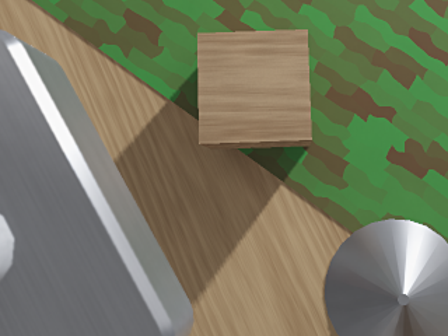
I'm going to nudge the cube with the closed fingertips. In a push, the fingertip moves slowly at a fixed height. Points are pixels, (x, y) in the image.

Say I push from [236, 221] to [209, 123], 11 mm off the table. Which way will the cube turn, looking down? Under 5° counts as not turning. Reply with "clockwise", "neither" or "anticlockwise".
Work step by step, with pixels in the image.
In the image, it goes mostly up.
The center of mass is at [256, 93].
The push's line passes left of the center of mass.
Pushing up, left of the center of mass, turns it clockwise.
Answer: clockwise
